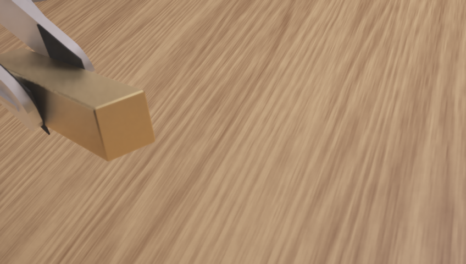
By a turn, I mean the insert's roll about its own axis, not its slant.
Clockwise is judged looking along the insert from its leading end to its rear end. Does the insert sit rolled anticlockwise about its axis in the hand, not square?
no
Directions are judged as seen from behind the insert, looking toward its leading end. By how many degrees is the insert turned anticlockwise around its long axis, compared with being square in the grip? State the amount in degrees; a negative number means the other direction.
+14
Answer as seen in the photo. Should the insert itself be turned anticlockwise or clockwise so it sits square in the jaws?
anticlockwise
